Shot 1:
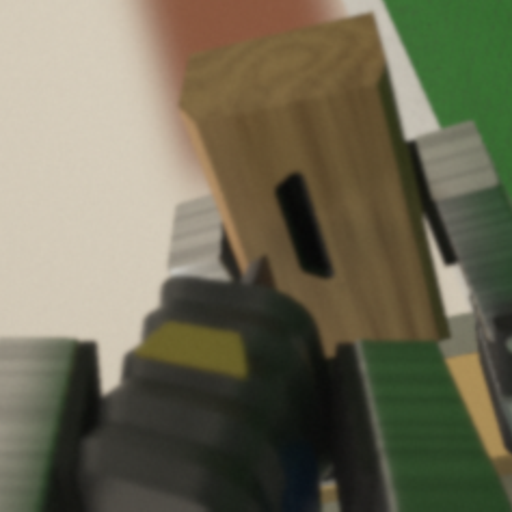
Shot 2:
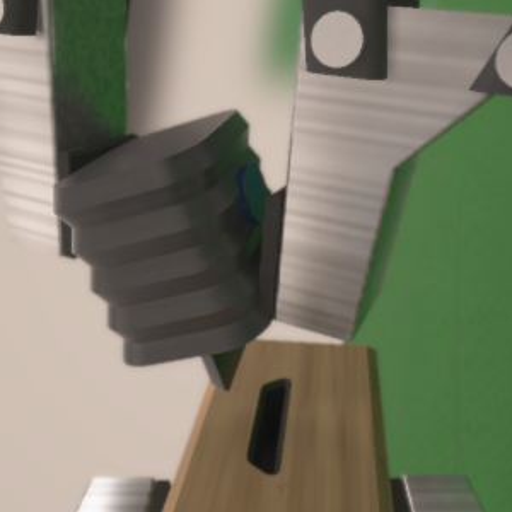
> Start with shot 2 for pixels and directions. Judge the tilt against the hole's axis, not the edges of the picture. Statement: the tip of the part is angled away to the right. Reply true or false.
true
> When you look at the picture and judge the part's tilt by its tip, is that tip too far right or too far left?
The tip is too far right.
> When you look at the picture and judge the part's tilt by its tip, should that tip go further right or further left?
The tip should go further left.
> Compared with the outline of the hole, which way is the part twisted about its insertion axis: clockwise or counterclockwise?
It's twisted clockwise.
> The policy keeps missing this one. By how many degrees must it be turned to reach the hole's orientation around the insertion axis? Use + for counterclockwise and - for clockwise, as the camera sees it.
3.4°
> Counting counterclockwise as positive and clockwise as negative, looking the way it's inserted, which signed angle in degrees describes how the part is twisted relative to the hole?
-3.4°
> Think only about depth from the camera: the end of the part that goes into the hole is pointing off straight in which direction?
Toward the camera
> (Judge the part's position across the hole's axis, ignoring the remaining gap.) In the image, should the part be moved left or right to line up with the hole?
Right
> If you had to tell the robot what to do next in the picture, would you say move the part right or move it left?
I'd say move it right.
